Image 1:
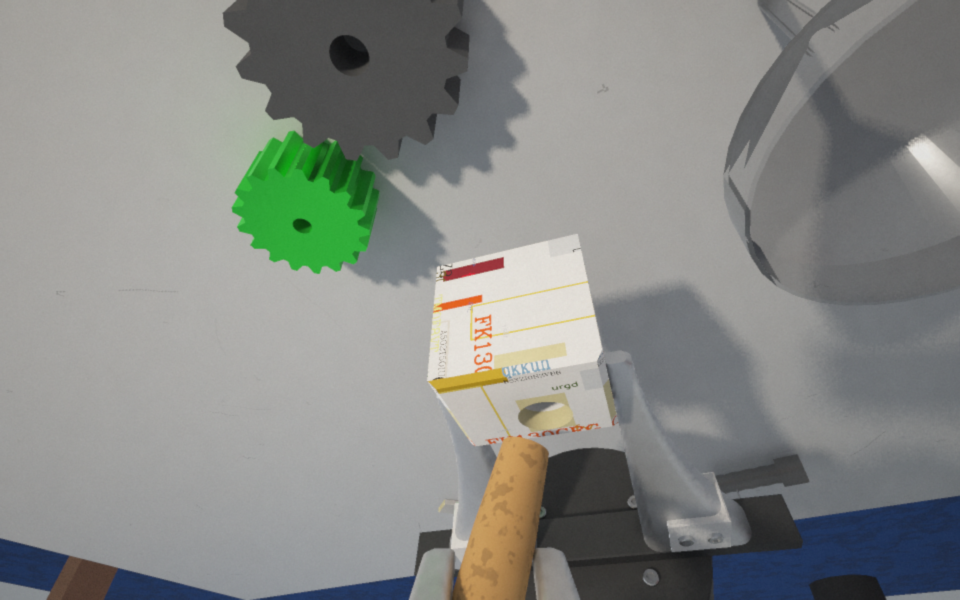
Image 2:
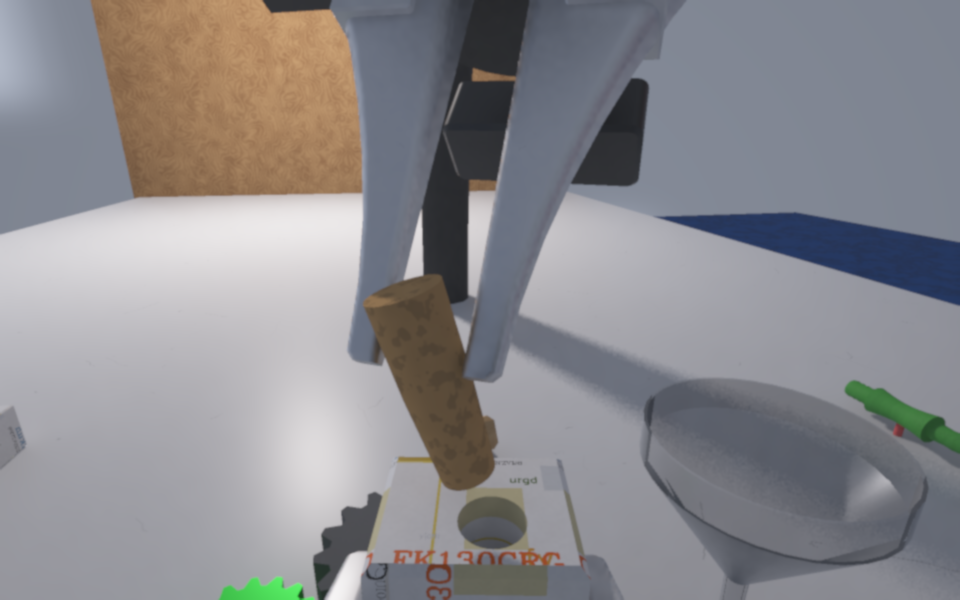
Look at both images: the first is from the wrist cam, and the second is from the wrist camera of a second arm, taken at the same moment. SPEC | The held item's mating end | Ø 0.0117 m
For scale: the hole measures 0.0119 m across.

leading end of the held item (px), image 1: [525, 448]
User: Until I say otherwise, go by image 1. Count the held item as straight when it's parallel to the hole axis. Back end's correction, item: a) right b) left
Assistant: a
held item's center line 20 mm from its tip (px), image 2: [431, 368]
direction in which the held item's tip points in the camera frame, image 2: [0.29, 0.91, 0.30]
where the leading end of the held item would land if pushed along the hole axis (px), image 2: [468, 508]
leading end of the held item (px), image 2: [468, 470]
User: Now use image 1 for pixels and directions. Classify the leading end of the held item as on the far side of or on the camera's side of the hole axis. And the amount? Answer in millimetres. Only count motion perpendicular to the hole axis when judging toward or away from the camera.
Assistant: 2 mm to the camera's side
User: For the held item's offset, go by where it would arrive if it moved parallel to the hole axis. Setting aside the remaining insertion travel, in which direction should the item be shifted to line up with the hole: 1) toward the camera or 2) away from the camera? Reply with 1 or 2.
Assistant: 2
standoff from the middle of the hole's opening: 8 mm
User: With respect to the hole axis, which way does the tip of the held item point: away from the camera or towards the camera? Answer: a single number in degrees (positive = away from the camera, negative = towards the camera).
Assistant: -3
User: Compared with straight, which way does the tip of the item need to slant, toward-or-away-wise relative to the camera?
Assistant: Away from the camera
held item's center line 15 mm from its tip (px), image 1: [506, 524]
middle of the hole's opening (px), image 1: [545, 416]
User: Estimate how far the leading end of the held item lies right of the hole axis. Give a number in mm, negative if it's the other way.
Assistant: -5
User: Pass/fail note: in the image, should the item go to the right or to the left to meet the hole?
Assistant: To the right
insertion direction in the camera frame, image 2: [-0.01, 0.95, 0.32]
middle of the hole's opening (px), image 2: [492, 520]
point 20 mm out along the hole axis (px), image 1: [554, 511]
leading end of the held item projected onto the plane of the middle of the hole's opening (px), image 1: [523, 412]
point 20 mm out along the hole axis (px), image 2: [495, 418]
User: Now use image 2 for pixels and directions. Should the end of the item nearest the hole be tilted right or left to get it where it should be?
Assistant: left
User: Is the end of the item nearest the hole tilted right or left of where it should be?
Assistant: right
